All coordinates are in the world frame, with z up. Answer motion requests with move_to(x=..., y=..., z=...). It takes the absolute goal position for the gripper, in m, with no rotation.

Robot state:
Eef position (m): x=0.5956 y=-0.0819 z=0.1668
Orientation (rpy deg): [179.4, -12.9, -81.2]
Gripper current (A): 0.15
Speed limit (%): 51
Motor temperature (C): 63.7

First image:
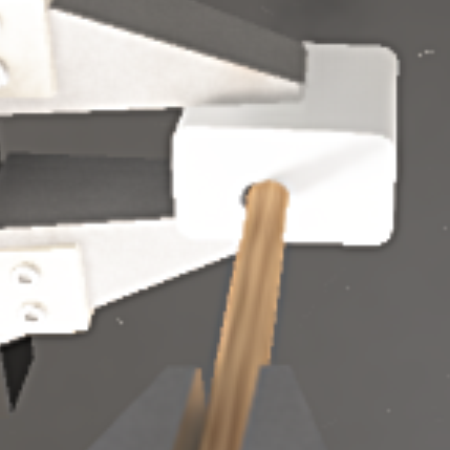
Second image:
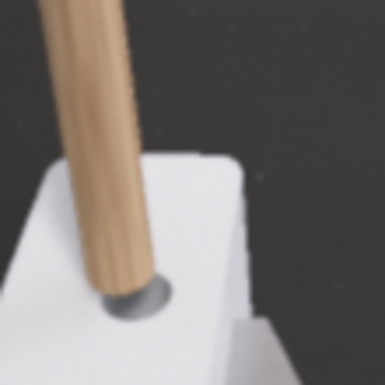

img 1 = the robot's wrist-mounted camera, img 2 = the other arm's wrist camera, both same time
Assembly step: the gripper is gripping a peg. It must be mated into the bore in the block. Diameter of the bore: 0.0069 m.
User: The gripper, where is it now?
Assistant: x=0.5956 y=-0.0819 z=0.1668
